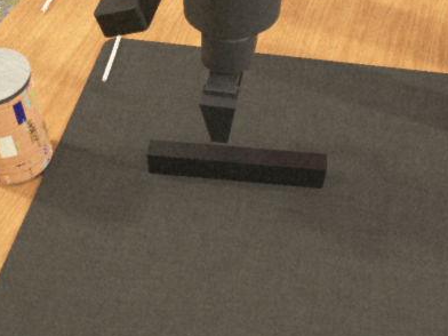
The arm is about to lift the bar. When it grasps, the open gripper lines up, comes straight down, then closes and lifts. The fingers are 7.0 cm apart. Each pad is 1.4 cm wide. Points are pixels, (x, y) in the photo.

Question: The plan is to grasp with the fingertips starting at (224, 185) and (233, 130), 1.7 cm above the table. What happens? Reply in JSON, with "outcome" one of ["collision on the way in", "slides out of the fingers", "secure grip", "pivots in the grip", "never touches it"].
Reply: {"outcome": "secure grip"}
